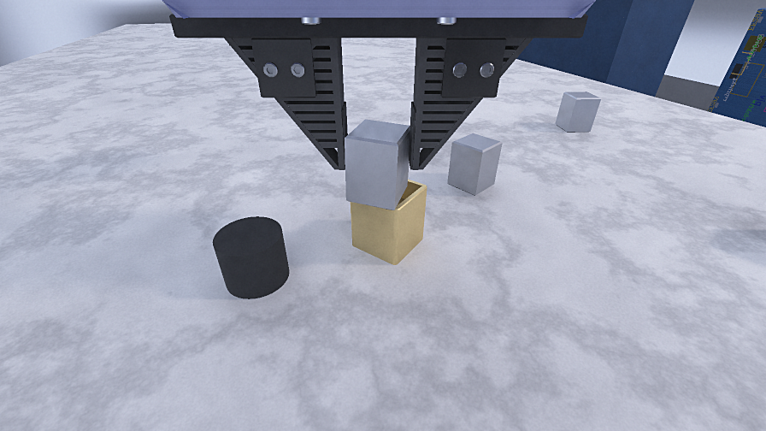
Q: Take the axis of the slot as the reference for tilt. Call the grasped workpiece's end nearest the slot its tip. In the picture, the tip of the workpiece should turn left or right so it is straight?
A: right

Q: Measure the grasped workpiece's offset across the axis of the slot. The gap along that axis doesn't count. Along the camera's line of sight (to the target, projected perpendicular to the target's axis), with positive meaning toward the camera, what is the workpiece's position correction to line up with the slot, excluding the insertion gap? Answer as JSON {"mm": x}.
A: {"mm": -6}

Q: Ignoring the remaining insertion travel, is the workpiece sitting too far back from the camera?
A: No.

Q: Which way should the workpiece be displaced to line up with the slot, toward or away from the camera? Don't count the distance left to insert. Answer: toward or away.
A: away

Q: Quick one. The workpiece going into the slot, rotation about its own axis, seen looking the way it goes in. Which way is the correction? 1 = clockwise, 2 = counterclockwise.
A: 1

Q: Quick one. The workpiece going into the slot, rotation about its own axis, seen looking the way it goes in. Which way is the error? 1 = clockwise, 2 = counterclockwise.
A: 2

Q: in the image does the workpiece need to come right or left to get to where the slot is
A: right

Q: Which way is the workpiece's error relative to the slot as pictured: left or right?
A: Left

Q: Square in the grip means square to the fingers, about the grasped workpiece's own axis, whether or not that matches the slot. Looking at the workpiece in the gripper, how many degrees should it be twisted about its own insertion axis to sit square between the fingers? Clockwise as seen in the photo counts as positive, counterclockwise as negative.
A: -18.3°
